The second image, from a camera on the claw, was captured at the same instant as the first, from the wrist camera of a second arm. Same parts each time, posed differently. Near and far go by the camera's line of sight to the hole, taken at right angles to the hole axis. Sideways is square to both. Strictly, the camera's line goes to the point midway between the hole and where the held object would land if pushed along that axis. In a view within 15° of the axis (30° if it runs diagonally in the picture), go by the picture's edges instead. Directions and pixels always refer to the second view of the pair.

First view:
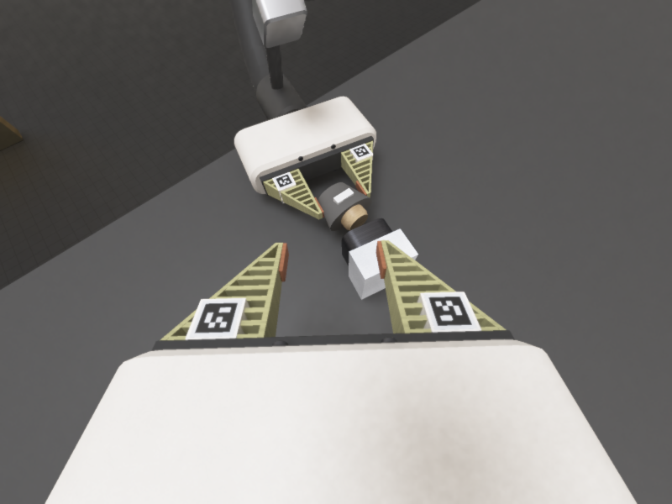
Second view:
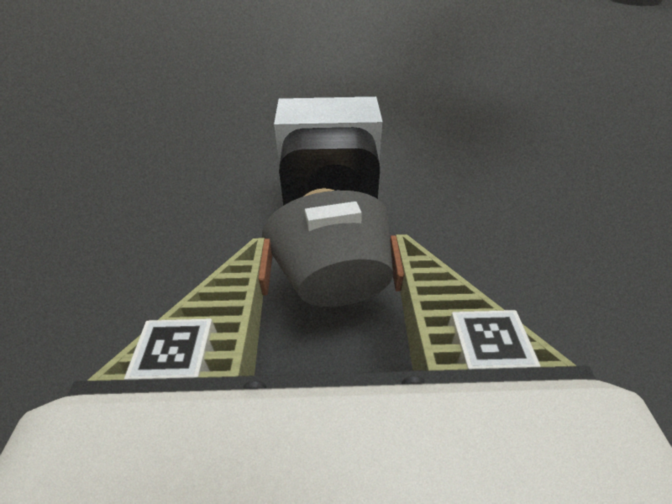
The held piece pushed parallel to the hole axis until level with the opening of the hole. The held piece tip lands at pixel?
(321, 190)
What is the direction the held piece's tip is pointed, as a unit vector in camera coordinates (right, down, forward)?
[-0.22, -0.64, 0.74]

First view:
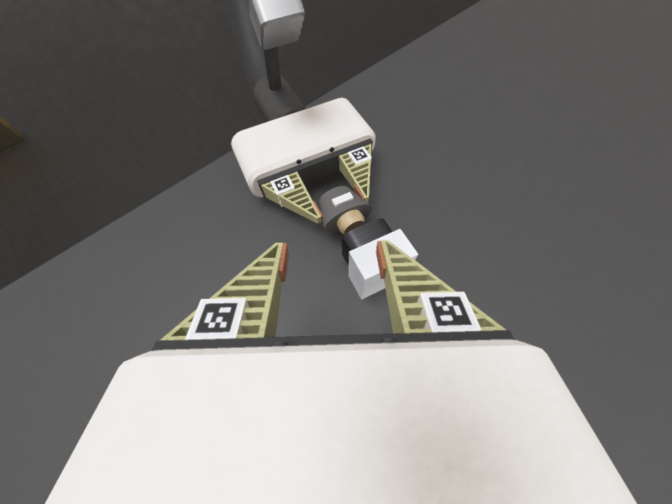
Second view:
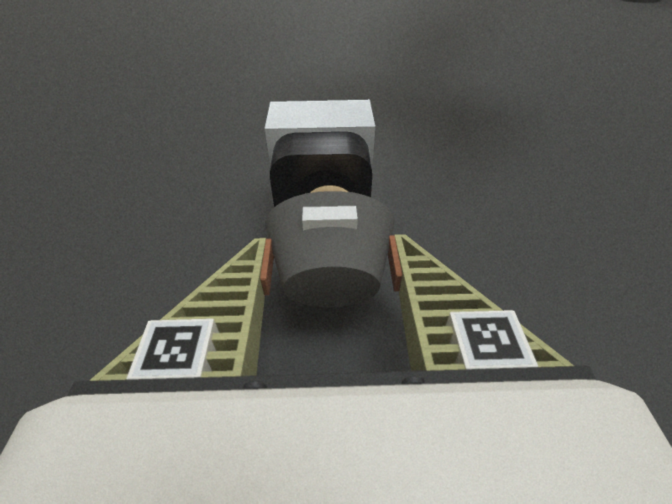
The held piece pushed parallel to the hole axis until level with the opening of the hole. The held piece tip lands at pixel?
(329, 192)
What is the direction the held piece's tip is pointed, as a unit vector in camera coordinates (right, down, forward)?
[-0.03, -0.71, 0.71]

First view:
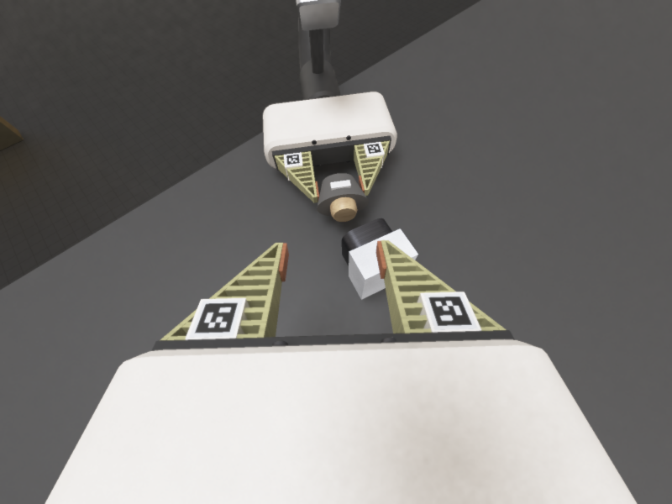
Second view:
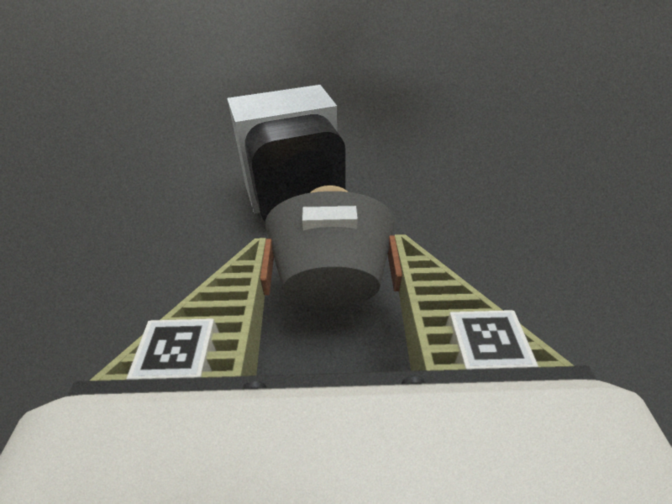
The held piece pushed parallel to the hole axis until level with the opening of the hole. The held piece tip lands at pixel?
(311, 172)
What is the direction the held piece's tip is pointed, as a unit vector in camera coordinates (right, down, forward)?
[-0.03, -0.71, 0.71]
